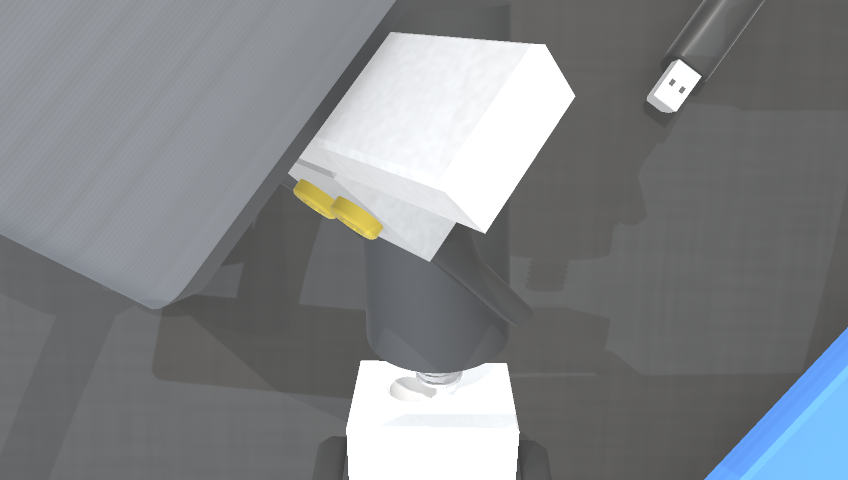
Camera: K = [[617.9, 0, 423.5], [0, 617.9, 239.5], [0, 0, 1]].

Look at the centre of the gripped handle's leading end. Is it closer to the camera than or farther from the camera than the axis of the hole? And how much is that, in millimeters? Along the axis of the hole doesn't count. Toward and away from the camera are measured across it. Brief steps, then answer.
Tip at [438, 374], hole at [413, 385]
Gap along the axis ≈ 7.9 mm
Pushed straight in, it lands at [438, 406]
Its miss has a component of 20.5 px closer to the camera
Scale that way ≈ 2.79 px/mm
Offset = 20.5 / 2.79 = 7.3 mm
Answer: 7.3 mm closer

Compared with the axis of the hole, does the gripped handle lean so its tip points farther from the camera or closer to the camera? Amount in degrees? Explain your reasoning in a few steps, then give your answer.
Tip at [438, 374]
50 mm back along its center line: [434, 138]
If it were straight, that would be at [443, 134]
The difference has a component of 3.6 px closer to the camera
At about 1.23 px/mm, that's 3.6 / 1.23 = 2.9 mm
Its tail end leans asin(2.9 / 50) = 3° that way, so its tip points farther from the camera
Answer: 3° farther

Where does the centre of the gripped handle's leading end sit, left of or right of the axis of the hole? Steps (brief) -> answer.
Tip at [438, 374], hole at [413, 385]
Gap along the axis ≈ 7.9 mm
Pushed straight in, it lands at [438, 406]
Its miss has a component of 25.4 px right
Scale that way ≈ 4.61 px/mm
Offset = 25.4 / 4.61 = 5.5 mm
Answer: right
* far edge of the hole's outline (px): [413, 372]
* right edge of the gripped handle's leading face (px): [462, 374]
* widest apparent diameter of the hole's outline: 47 px
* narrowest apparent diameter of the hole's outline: 27 px
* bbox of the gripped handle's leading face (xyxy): [415, 360, 462, 389]
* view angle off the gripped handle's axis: 53°
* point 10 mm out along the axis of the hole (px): [413, 346]
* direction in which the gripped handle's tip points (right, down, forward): [0.03, 0.91, 0.42]
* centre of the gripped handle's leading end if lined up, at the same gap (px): [413, 355]
